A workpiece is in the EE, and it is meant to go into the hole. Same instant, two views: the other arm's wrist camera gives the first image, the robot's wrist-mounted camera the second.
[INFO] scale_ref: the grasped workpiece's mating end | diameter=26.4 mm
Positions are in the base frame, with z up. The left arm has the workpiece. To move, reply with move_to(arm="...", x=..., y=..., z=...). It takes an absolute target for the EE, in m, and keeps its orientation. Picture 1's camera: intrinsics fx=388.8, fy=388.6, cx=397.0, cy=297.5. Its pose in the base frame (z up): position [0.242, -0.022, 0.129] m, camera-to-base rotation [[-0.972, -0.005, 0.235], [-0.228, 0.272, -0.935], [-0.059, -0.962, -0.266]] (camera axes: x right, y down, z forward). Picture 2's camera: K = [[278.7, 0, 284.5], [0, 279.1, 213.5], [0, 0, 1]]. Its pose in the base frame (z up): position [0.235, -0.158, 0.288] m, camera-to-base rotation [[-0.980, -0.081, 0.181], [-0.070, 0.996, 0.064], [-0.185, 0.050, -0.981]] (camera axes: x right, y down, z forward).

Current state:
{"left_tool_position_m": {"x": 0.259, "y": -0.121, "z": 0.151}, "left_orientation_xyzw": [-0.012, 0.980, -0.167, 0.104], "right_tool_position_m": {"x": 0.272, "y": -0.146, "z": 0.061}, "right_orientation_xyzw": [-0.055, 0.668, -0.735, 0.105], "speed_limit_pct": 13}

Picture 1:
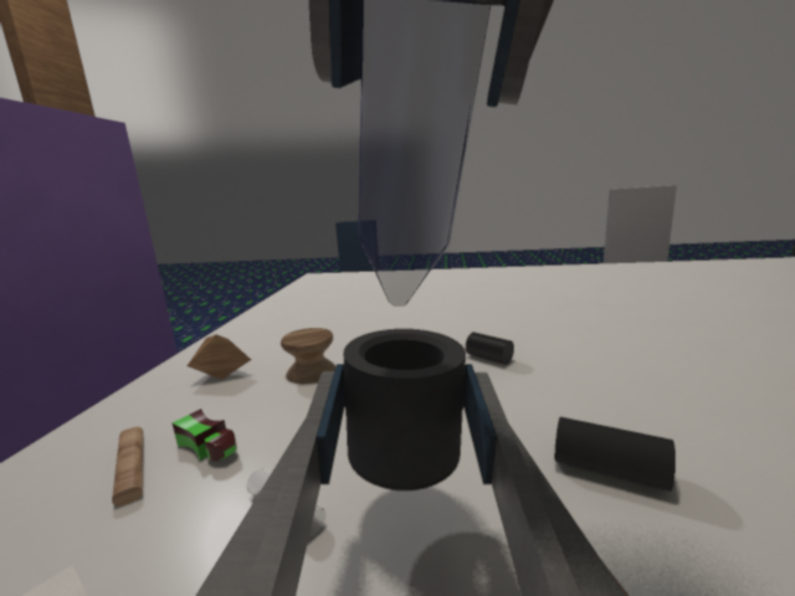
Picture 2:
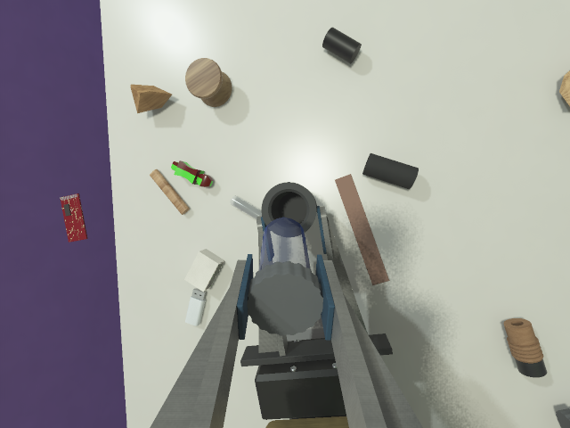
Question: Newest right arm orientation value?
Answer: [-0.055, 0.668, -0.735, 0.105]
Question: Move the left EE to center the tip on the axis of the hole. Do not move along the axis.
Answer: move_to(arm="left", x=0.258, y=-0.129, z=0.151)
